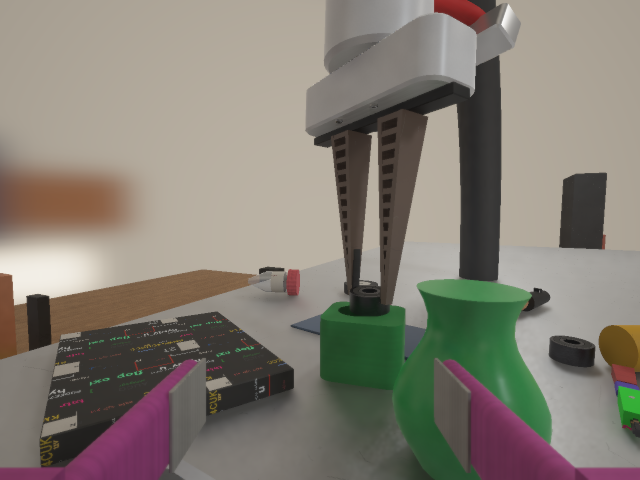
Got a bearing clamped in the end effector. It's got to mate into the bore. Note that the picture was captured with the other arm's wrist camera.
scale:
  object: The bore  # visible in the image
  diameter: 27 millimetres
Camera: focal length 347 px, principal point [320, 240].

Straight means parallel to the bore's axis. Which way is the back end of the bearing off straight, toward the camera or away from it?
Toward the camera, by 5°.

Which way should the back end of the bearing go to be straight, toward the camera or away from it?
Away from the camera, by 5°.

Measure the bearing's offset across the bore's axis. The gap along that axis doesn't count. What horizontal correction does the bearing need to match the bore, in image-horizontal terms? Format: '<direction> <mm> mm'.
left 7 mm

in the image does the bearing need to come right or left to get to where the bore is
left
